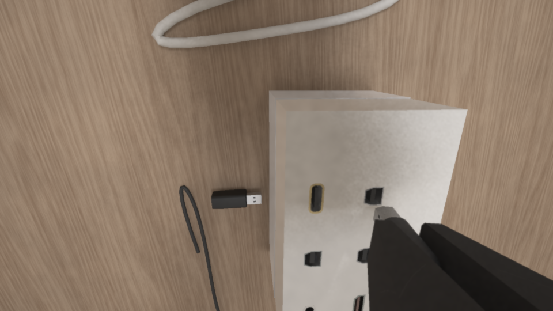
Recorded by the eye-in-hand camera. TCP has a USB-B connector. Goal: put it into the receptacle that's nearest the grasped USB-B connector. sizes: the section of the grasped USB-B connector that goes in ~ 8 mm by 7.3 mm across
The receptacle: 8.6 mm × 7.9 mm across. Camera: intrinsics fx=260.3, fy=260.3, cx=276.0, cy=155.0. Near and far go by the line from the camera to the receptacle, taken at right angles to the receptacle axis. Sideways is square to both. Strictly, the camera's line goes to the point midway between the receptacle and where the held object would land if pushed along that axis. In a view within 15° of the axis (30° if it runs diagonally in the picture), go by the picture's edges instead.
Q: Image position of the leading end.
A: (382, 214)
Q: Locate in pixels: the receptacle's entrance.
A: (373, 196)
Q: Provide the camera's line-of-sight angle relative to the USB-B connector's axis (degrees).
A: 35.1°
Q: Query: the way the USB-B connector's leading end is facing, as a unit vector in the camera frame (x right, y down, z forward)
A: [0.03, -0.29, 0.96]
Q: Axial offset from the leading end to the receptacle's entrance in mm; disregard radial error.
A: 9 mm
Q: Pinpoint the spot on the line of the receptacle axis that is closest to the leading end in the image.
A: (382, 205)
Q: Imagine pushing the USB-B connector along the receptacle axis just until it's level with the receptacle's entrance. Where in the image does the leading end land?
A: (373, 204)
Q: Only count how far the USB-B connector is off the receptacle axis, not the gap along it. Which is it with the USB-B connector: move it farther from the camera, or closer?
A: Move it closer to the camera, 3 mm.
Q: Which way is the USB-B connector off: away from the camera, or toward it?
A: away
